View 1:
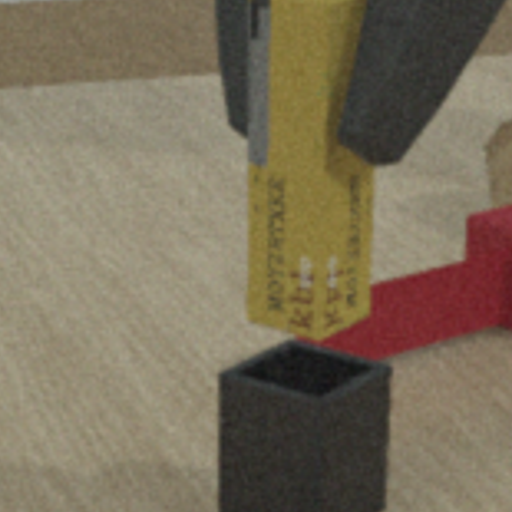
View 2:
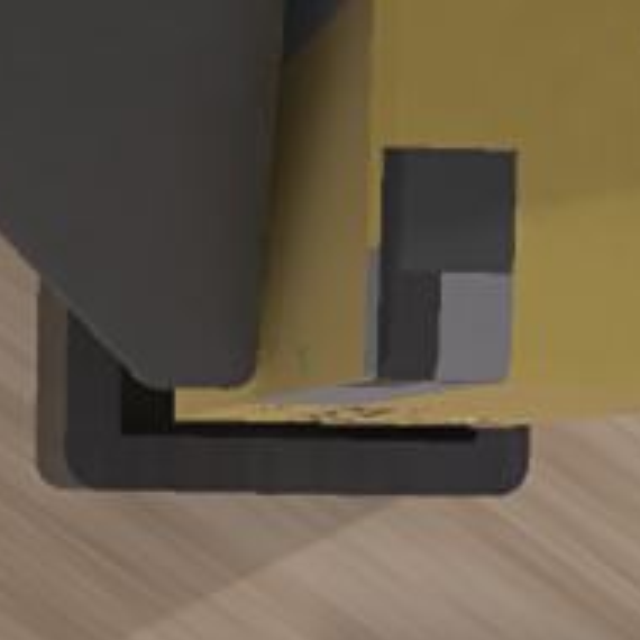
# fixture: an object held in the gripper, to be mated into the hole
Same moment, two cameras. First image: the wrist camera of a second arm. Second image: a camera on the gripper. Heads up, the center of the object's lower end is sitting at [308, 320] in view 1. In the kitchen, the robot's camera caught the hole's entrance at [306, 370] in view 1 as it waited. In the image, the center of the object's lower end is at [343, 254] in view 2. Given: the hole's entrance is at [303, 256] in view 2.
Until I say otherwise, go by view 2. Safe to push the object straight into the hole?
Yes. It's lined up and straight, so push it straight in.
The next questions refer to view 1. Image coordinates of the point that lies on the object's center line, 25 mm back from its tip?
[311, 172]
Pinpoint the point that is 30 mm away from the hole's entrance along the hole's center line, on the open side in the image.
[310, 196]
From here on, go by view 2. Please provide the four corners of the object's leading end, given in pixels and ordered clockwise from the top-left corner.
[194, 94], [498, 103], [489, 411], [187, 404]
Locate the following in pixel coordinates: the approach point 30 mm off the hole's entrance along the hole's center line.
[412, 196]
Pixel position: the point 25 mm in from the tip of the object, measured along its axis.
[447, 204]
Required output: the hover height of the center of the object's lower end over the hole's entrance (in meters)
0.0091
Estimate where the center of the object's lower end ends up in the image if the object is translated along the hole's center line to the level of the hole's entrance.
[314, 269]
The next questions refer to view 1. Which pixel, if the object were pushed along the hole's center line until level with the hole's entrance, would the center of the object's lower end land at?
[306, 371]
